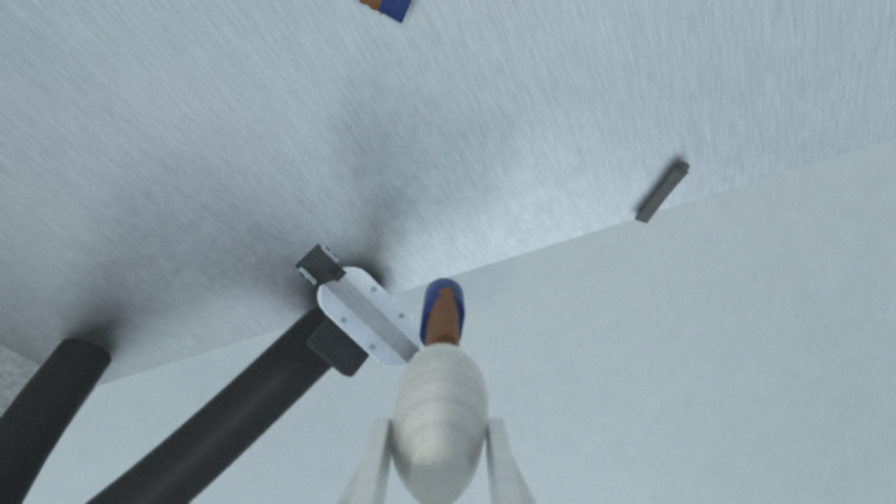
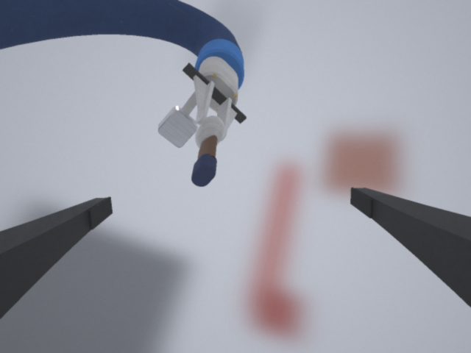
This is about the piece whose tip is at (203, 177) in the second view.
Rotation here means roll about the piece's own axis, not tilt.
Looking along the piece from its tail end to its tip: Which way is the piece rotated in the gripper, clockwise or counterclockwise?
Clockwise

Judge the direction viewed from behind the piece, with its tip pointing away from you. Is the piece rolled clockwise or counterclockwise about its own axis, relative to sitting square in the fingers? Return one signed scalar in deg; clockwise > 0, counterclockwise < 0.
9

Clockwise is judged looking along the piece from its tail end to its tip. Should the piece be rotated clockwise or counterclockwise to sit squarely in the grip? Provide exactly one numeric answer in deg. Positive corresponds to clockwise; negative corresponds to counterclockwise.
-9

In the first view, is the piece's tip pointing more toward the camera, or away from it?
Away
